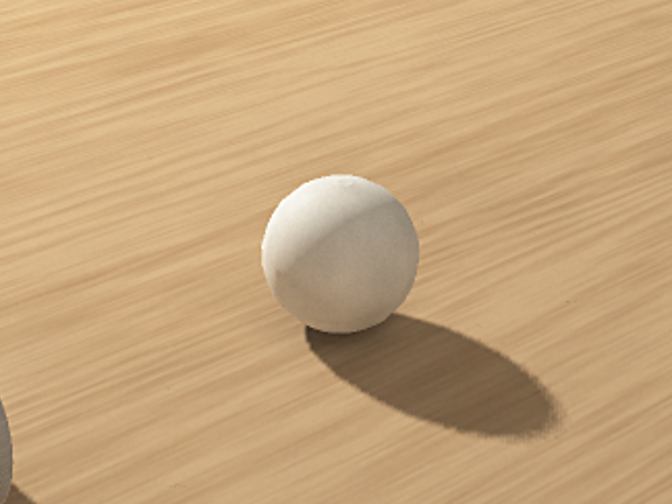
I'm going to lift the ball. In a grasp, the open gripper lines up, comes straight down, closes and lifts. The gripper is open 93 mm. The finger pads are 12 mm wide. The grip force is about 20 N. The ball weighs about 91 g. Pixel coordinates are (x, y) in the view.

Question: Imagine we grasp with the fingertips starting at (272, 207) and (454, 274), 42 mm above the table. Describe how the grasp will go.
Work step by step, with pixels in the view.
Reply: Way in: clear.
The fingers overlap it by 24 mm from their tips.
Width at the pads: 63 mm
Once gripped, the pads press on it about 10° from head-on.
Weight: about 91 g
Center of mass: (340, 254), 2 mm horizontally from the middle of where it's gripped
The pads can hold that.
Answer: It's held firmly, and lifts cleanly.
